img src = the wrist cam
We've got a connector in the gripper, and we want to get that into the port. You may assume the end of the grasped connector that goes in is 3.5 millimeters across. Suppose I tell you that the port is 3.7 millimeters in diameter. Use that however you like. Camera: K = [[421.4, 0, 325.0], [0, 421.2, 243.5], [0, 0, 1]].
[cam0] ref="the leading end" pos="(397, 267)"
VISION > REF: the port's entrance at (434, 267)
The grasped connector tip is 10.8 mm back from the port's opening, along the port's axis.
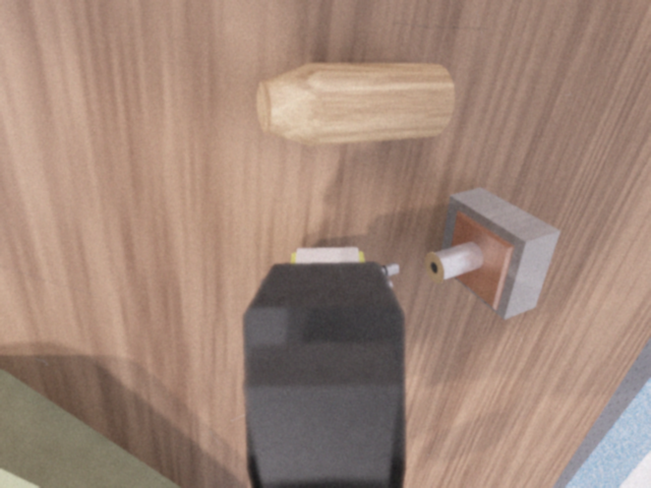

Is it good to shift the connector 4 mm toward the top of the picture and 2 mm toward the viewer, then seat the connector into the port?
Not yet. That move goes the wrong way. Shift the connector 4 mm toward the bottom of the picture and 2 mm toward the viewer. Then guide it straight in.
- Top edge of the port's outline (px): (432, 261)
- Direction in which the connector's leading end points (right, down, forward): [0.91, -0.24, 0.35]
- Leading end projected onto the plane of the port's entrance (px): (426, 258)
